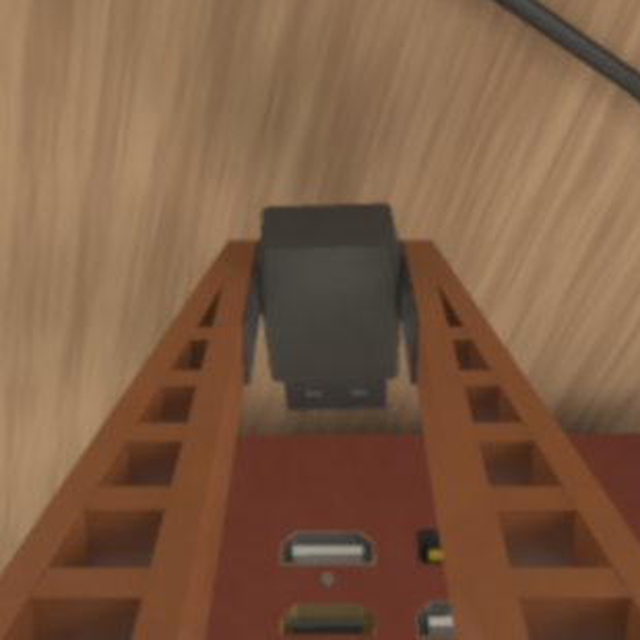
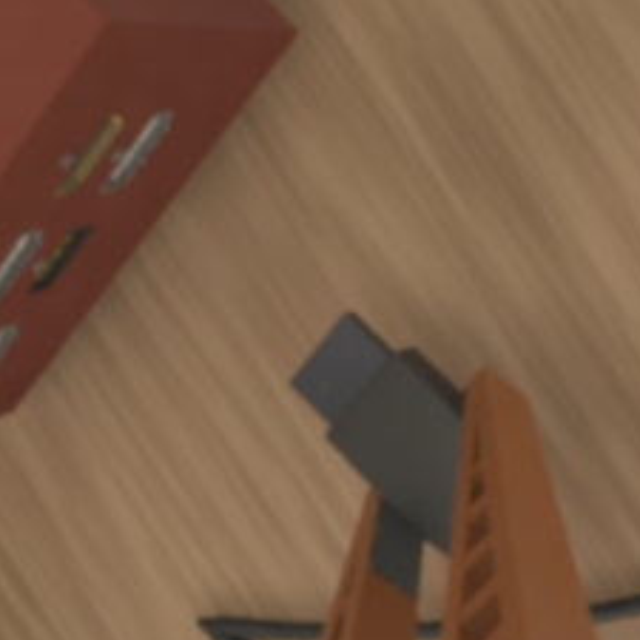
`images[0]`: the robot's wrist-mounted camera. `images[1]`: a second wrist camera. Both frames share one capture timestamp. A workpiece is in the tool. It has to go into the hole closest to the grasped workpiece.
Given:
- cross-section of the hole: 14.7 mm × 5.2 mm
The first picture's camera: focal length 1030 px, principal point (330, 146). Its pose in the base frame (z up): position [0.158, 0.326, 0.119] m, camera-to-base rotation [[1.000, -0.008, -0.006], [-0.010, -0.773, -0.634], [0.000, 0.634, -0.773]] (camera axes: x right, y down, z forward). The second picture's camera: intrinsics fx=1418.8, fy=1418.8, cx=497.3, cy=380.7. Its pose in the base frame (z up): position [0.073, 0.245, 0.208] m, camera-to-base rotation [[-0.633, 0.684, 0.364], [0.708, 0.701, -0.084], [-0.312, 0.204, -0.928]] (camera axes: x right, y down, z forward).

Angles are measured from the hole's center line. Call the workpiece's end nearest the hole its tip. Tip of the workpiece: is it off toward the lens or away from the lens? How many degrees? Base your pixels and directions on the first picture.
Away from the lens, 3°
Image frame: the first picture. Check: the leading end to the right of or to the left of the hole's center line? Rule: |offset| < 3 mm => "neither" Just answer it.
neither
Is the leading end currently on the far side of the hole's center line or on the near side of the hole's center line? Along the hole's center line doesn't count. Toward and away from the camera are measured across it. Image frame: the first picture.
Far side
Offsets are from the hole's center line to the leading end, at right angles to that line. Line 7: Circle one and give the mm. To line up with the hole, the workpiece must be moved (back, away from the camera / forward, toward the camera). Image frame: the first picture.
Forward, toward the camera, 1.5 mm
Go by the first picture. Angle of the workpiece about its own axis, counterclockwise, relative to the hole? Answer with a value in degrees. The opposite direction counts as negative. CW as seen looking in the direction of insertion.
0
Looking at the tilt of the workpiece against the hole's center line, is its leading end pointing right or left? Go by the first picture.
Right
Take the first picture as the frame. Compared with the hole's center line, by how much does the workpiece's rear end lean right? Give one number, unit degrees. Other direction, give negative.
-2
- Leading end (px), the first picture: (337, 396)
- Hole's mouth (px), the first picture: (327, 547)
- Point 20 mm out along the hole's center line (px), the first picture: (326, 478)
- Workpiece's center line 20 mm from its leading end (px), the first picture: (331, 308)
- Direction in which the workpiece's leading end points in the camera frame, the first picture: [0.04, 0.73, 0.68]
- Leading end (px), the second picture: (323, 345)
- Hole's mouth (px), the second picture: (138, 152)
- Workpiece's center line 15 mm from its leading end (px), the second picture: (397, 420)
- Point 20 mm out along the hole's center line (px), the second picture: (236, 250)
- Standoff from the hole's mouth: 37.9 mm
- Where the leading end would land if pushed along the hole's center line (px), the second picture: (138, 160)
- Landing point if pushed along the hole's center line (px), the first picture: (338, 538)
